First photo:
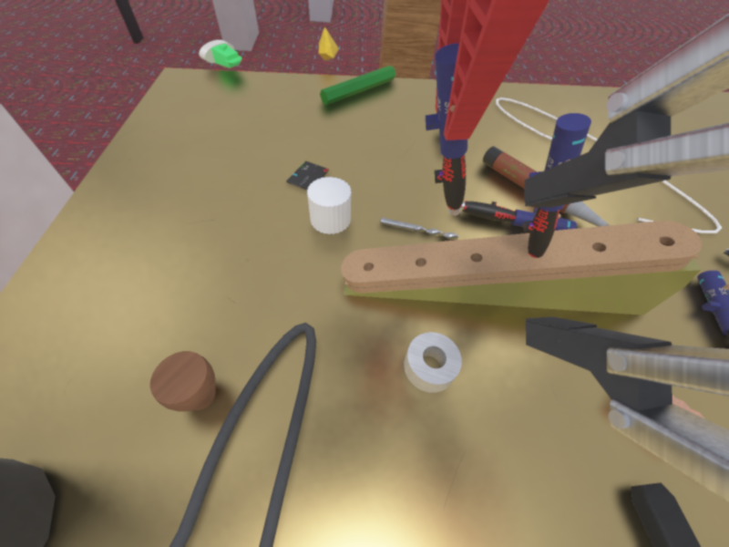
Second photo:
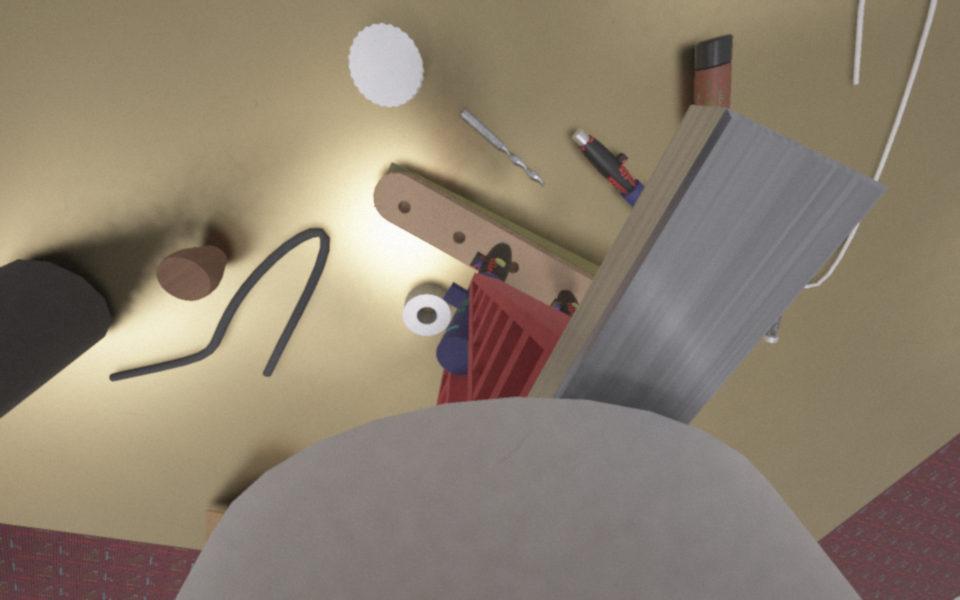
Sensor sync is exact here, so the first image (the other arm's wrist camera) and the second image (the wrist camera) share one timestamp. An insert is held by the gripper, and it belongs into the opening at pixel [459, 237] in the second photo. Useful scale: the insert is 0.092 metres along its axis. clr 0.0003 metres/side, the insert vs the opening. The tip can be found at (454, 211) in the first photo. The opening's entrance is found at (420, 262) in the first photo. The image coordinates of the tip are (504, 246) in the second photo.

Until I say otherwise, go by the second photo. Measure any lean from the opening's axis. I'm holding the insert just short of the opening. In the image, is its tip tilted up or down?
Up
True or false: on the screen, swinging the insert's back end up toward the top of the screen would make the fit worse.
False
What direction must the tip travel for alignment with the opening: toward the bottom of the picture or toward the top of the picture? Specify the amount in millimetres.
2.2 mm down
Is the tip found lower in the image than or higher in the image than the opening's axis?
higher
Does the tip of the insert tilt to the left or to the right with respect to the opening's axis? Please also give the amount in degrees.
4° right
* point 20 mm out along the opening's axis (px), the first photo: (418, 241)
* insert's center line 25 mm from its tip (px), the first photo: (454, 181)
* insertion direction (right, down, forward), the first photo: [0.21, 0.59, 0.78]
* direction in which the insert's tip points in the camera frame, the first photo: [0.23, 0.49, 0.84]
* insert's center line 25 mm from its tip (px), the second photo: (496, 266)
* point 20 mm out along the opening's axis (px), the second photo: (452, 246)
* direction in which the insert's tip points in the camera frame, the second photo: [0.19, -0.45, 0.87]
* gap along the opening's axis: 27.3 mm
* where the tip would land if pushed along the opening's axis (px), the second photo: (507, 235)
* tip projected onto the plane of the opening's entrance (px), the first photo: (454, 241)
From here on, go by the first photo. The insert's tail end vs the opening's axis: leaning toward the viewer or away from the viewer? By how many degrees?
7° toward
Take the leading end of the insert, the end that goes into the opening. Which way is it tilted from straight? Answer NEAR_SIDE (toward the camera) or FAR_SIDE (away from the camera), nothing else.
FAR_SIDE
